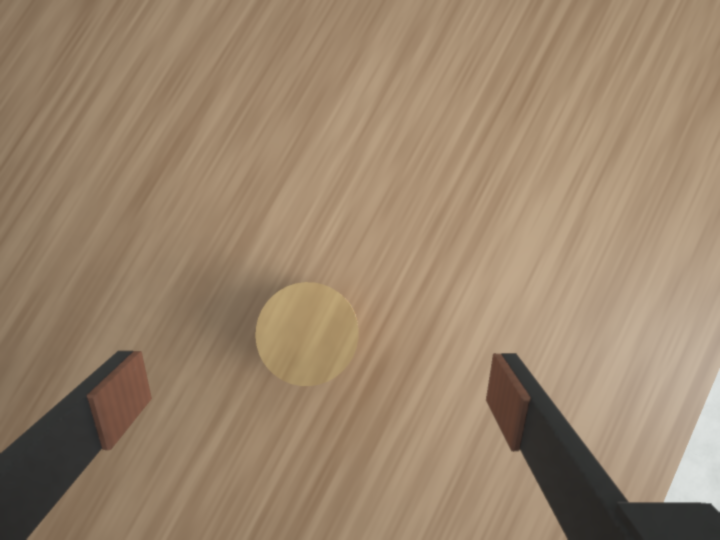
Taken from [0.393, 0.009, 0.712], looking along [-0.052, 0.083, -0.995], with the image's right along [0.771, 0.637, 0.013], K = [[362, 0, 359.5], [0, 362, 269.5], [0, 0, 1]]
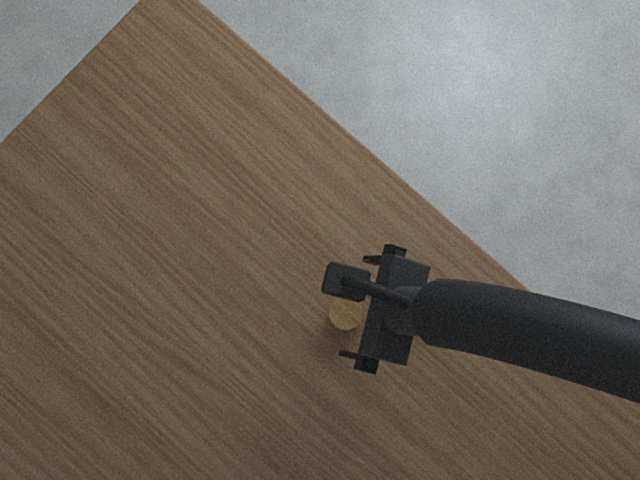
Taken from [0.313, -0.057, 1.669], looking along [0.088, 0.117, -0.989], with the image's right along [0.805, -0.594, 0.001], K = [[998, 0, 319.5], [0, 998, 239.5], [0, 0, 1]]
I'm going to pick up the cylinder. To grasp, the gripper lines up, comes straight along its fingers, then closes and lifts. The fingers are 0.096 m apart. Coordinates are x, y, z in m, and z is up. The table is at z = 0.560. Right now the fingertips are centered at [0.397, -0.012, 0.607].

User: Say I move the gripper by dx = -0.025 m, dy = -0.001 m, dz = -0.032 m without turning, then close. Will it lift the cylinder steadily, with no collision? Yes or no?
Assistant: Yes

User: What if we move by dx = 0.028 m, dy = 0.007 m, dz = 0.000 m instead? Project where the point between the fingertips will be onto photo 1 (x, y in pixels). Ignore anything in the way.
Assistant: [412, 421]
